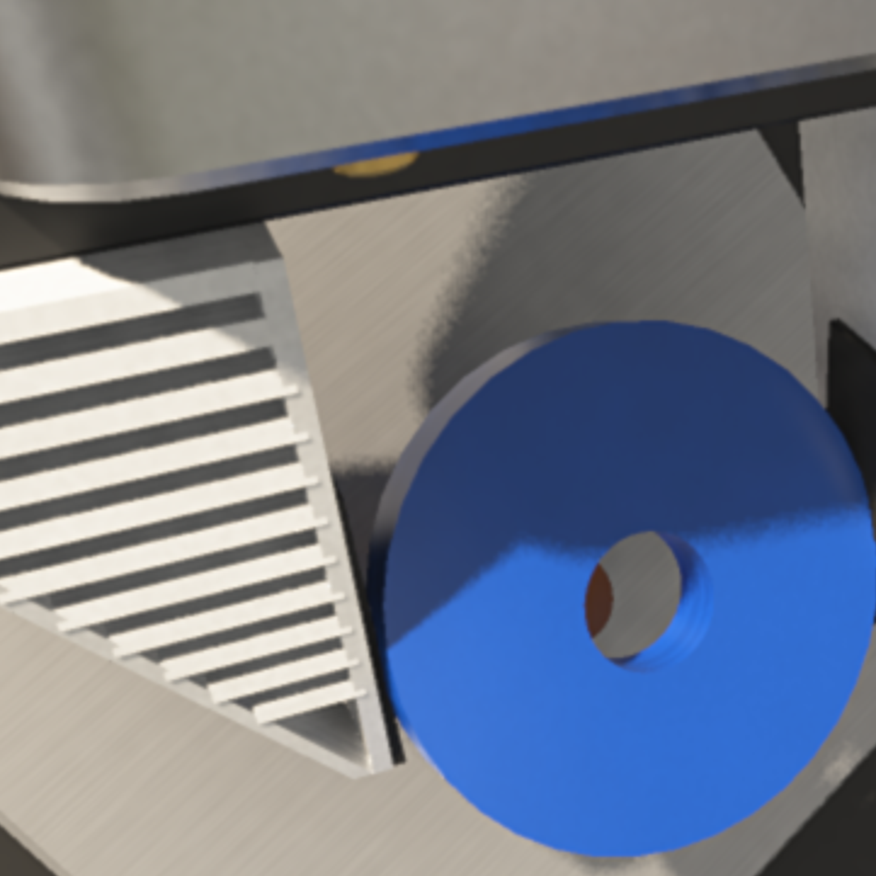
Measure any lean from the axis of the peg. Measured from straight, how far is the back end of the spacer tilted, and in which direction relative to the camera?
3.1°, toward the camera

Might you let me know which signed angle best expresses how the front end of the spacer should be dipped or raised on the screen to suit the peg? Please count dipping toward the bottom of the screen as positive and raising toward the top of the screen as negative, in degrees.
+9.1°

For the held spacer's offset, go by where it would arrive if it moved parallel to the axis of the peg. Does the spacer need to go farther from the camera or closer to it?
Closer to the camera, by 3 mm.
